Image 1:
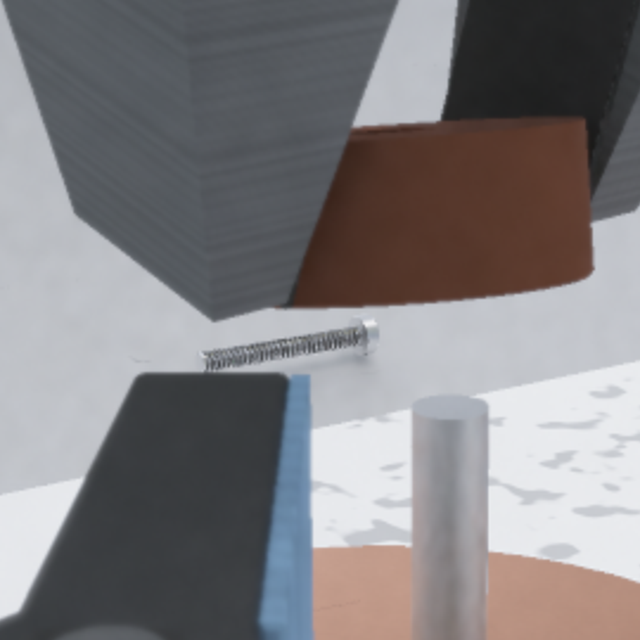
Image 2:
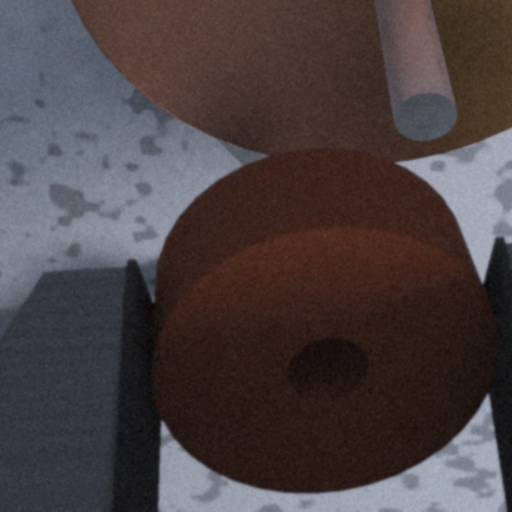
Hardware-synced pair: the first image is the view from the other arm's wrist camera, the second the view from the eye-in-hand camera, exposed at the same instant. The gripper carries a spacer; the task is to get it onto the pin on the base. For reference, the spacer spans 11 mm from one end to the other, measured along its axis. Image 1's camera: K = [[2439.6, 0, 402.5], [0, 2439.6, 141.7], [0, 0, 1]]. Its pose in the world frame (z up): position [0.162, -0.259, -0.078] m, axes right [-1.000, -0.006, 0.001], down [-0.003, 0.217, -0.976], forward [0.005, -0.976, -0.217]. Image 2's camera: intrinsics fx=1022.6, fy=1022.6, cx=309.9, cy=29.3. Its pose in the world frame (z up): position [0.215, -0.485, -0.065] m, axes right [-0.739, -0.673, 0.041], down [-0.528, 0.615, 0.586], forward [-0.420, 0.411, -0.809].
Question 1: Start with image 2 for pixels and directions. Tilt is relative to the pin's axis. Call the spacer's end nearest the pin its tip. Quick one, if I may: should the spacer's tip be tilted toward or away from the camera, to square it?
Toward
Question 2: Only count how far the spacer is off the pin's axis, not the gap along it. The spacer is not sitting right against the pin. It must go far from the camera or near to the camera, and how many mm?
Near to the camera, by 6 mm.
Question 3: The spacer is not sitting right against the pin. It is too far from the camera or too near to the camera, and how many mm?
Too far from the camera, by 6 mm.
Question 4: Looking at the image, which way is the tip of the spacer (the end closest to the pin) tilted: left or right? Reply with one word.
left
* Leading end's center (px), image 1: (400, 285)
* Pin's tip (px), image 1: (450, 407)
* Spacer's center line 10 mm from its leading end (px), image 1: (392, 150)
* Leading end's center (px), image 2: (312, 279)
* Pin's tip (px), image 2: (425, 117)
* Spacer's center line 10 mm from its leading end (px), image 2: (326, 357)
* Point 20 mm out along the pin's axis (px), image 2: (457, 274)
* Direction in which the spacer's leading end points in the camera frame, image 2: [-0.11, -0.43, 0.89]
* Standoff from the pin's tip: 14 mm
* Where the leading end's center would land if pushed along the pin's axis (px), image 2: (306, 173)
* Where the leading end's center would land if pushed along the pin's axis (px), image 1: (400, 463)
